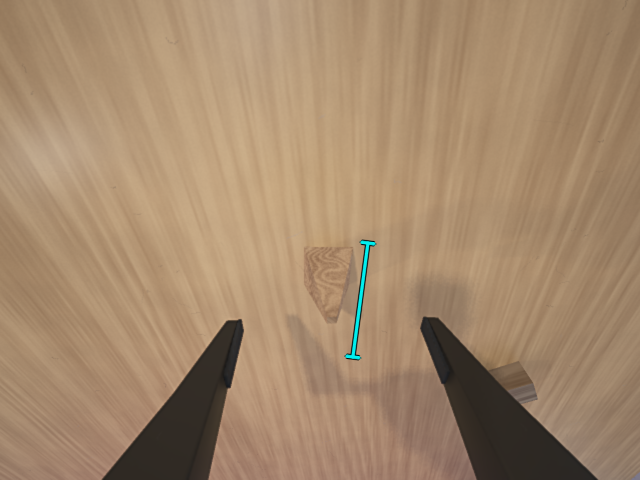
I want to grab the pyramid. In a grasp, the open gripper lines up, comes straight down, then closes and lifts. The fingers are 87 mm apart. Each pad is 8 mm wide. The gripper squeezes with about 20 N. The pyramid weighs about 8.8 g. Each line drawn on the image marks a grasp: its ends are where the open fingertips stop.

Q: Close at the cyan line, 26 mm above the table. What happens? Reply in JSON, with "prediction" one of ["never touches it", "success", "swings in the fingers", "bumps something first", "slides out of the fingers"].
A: {"prediction": "never touches it"}
